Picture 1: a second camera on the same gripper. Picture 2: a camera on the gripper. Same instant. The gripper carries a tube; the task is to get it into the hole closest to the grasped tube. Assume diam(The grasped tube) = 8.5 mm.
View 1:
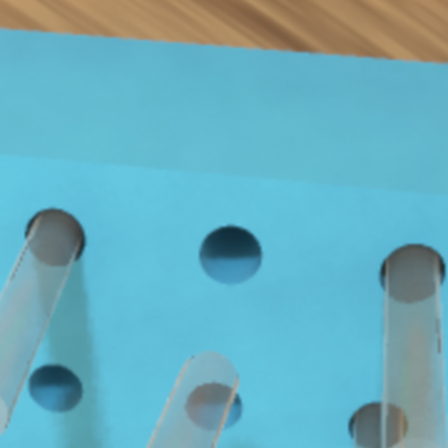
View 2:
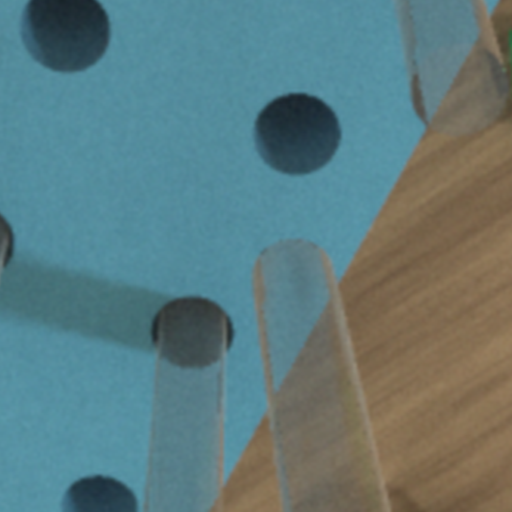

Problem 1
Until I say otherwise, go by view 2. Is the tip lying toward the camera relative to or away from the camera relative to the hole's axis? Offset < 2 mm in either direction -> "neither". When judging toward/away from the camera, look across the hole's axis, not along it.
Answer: neither

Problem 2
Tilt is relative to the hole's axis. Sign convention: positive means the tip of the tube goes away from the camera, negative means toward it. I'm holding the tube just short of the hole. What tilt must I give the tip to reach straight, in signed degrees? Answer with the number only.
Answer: -5

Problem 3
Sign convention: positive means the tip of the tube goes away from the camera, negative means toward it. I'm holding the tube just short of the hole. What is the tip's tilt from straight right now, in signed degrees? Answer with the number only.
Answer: 5

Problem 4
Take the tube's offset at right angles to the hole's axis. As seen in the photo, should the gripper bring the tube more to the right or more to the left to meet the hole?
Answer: It should bring it more to the right.

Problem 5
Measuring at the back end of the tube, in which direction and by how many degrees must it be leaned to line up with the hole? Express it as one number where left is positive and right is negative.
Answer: +3°

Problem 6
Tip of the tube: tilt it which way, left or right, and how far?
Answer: 3° to the right
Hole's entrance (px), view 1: [230, 255]
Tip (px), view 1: [210, 375]
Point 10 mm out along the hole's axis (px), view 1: [224, 285]
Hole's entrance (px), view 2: [296, 134]
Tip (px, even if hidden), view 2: [292, 274]
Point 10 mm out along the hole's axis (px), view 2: [298, 169]
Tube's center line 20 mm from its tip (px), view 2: [307, 355]
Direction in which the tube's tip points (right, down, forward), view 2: [-0.05, -0.47, 0.88]
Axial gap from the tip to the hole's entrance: 35.2 mm
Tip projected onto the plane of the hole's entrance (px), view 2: [287, 136]
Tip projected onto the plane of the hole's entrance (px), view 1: [234, 261]
